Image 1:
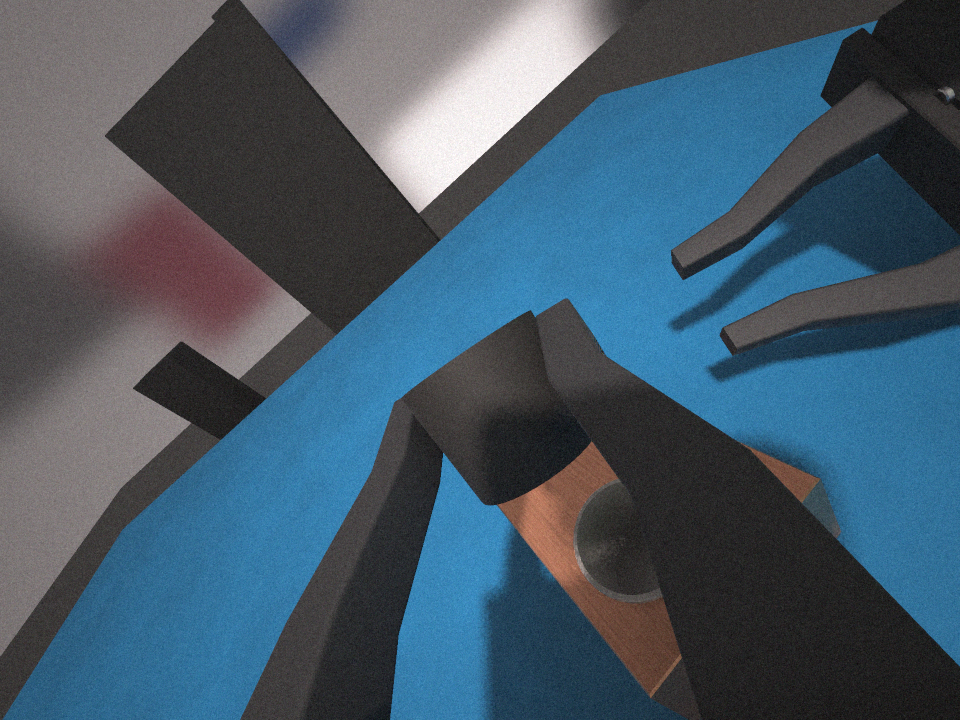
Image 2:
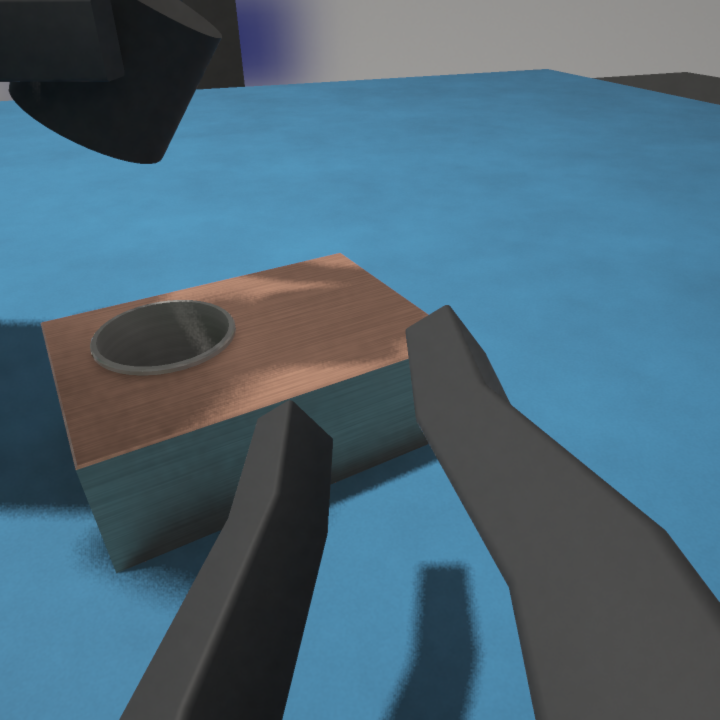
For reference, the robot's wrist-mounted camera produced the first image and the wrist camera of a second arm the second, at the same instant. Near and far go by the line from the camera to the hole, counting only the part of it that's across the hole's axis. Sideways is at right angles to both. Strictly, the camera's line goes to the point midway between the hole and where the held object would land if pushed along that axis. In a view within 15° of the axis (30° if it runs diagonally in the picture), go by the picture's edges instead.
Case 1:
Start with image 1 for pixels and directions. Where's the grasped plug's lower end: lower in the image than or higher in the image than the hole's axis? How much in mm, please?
lower, 2.9 mm
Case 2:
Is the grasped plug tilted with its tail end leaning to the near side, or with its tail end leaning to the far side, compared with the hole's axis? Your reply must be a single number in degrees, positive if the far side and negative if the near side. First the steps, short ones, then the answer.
If it were straight, the grasped plug would be seen about 45° from end-on
It's seen about 75° from end-on
Its tail end leans 75 - 45 = 30° to the far side, so its leading end points to the near side
=> 30
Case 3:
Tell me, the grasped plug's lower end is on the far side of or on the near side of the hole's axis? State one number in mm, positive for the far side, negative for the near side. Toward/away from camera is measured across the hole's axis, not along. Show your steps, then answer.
Image 1: leading end at (538, 459), hole at (628, 532)
Image 2: leading end at (91, 122), hole at (164, 331)
Let g be the gap along the axis, d the offset away from image 1's camera, and s the offset downward in image 1
s ≈ 2.9 mm
In image 1 it looks 22.3 mm out along the axis: 0.52 g + 0.85 d - 0.02 s = 22.3
In image 2 it looks 45.8 mm out along the axis: 0.88 g + 0.04 d + 0.47 s = 45.8
Solving: g = 50.7 mm, d = -4.7 mm
=> -4.7
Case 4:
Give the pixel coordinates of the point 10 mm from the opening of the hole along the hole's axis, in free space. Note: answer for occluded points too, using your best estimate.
(613, 517)
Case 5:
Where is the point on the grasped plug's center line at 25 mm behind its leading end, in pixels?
(474, 366)
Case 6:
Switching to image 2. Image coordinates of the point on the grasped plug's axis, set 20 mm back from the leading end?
(122, 27)
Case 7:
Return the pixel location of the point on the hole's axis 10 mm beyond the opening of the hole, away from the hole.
(156, 296)
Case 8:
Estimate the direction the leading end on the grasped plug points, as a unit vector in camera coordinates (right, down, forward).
[-0.51, 0.73, 0.45]
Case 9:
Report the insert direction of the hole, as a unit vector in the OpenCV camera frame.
[0.01, 0.83, 0.56]
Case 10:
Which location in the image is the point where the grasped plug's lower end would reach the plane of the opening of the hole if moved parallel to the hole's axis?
(144, 330)
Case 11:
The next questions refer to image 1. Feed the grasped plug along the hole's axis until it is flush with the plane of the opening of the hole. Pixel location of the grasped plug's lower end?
(632, 550)
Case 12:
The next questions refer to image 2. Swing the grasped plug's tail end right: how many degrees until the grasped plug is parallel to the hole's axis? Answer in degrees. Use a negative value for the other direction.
-30
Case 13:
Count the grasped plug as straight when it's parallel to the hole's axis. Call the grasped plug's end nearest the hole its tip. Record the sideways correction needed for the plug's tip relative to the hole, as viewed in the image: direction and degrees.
Right, 30°
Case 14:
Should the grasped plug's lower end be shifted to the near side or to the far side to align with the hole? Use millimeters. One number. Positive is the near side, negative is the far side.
2.5
